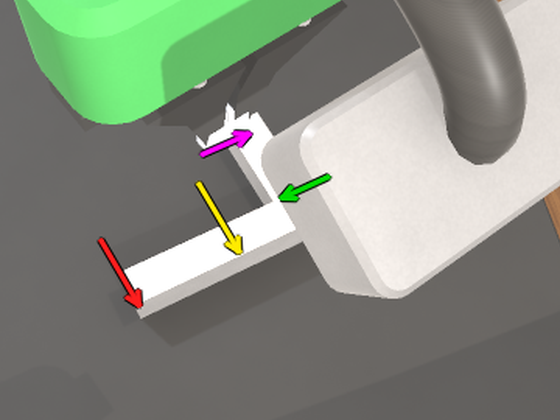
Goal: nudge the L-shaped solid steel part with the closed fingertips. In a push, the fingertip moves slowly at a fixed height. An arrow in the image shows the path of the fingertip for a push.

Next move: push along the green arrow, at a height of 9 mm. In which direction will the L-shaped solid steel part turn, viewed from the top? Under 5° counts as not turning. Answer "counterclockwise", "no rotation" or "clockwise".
no rotation
